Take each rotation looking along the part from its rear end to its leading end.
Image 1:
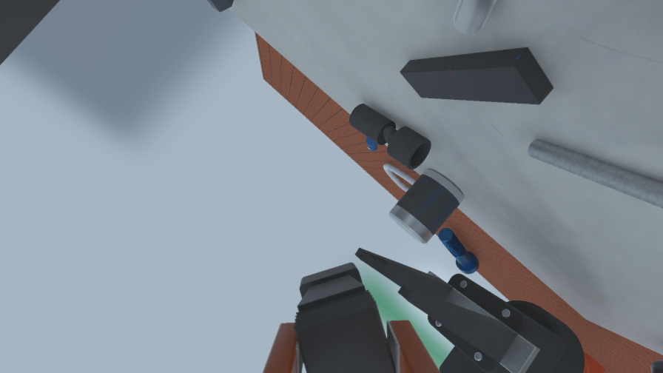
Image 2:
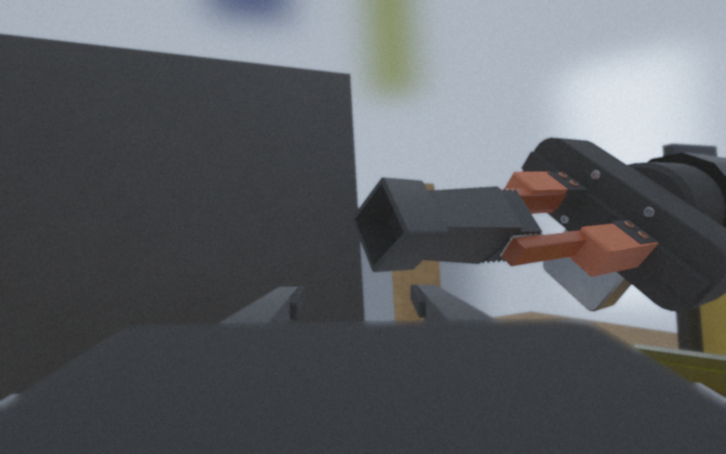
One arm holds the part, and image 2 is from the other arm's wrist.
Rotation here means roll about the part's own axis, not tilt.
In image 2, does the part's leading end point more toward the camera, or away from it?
Toward
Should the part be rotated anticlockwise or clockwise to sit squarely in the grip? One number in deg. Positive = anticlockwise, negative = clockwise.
-16
